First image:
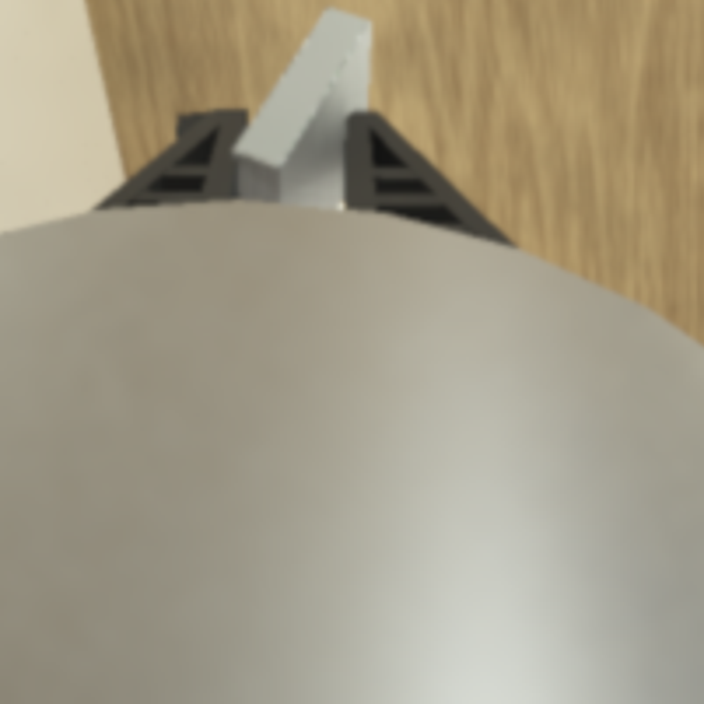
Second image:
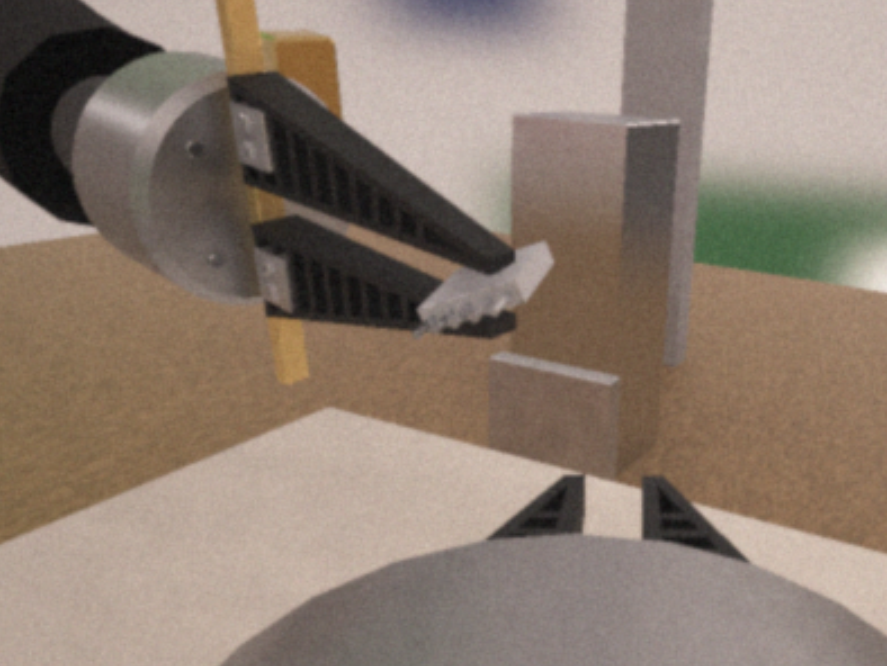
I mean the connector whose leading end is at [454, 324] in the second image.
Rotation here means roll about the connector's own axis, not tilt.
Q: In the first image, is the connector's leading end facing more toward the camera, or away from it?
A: Away
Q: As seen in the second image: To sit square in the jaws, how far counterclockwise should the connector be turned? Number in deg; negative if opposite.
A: -24
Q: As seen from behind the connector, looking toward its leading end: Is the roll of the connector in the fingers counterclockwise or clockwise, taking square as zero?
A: Clockwise
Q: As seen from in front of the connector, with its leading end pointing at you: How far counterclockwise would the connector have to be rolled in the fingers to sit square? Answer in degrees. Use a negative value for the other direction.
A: -24
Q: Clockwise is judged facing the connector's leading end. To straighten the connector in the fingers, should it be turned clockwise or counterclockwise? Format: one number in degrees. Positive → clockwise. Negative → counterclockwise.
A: 24
